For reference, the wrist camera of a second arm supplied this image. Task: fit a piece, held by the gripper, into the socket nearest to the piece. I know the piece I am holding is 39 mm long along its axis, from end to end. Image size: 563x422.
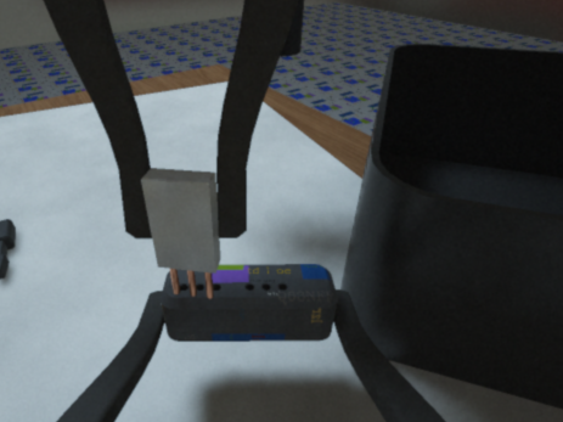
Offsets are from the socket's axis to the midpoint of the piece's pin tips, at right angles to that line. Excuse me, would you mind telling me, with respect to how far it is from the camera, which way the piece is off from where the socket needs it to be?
Too near the camera
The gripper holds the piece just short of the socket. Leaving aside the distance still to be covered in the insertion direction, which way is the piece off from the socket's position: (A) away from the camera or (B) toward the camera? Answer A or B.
B
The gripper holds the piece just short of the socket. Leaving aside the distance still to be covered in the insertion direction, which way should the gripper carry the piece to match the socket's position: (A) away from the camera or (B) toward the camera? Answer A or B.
A
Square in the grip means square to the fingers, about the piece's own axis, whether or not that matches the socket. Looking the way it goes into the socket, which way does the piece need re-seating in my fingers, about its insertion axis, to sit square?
Counterclockwise
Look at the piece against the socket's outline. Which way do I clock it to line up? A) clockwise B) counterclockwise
B
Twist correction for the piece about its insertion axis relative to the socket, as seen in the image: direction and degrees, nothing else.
counterclockwise 10°
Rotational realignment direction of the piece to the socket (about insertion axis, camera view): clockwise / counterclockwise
counterclockwise
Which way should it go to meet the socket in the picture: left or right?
Right
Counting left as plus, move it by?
-2.2 mm
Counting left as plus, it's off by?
2.2 mm
